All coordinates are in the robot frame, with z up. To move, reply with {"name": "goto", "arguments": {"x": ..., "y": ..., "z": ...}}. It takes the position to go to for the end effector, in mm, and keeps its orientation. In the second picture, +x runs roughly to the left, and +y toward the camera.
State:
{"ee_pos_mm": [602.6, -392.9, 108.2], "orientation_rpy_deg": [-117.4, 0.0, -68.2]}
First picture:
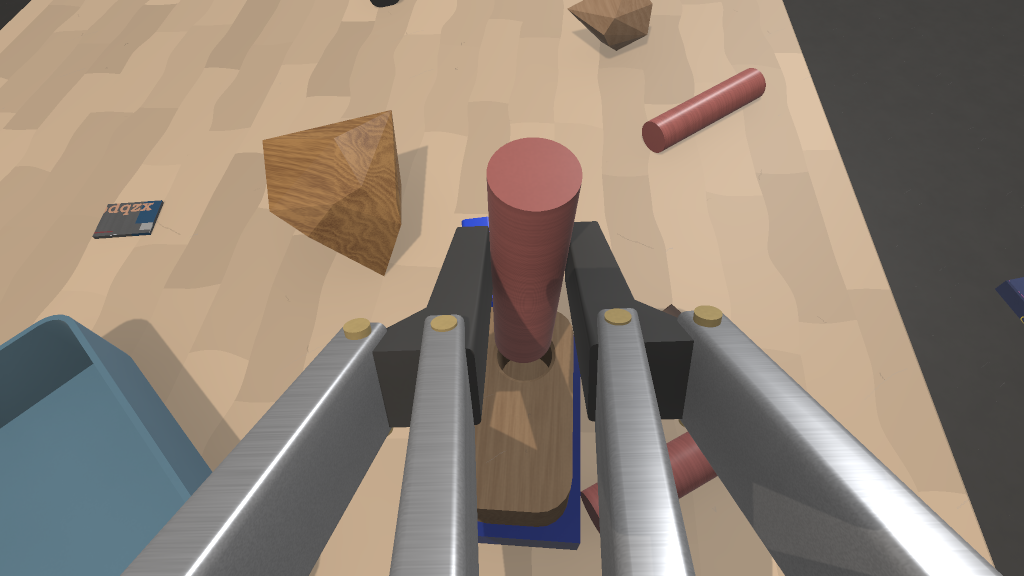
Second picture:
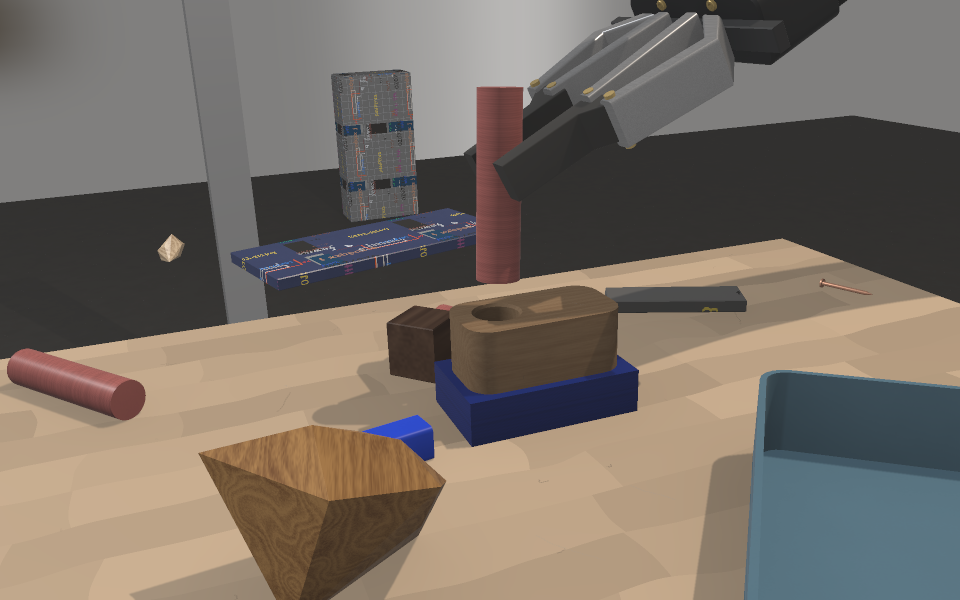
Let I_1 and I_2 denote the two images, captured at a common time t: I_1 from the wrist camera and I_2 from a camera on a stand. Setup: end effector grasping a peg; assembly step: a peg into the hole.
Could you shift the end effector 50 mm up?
{"name": "goto", "arguments": {"x": 602.6, "y": -392.9, "z": 158.2}}
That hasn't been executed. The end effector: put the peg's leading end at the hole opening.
{"name": "goto", "arguments": {"x": 603.5, "y": -392.6, "z": 93.0}}
